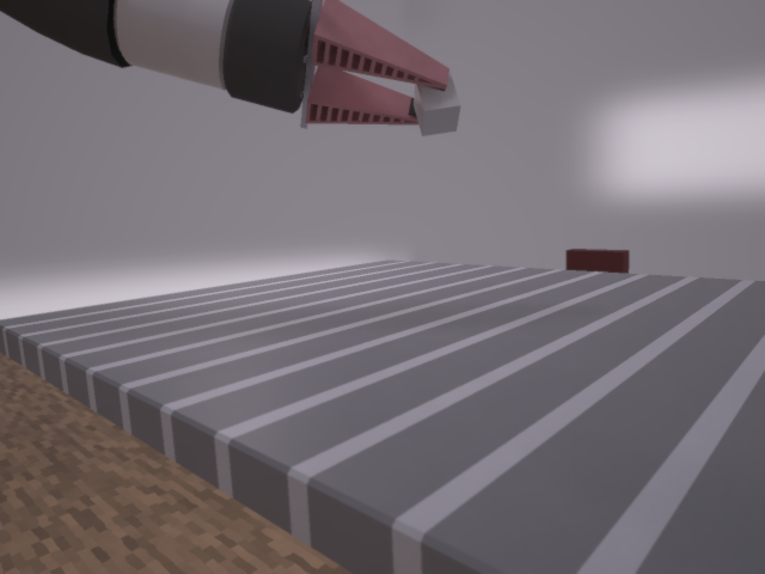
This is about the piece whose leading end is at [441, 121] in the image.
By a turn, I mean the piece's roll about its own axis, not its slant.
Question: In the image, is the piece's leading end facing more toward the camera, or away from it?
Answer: Toward

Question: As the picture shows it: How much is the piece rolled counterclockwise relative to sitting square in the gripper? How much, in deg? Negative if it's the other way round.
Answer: +11

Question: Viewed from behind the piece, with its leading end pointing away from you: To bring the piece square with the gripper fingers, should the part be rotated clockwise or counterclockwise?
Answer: Counterclockwise

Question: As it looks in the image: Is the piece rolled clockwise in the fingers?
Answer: No
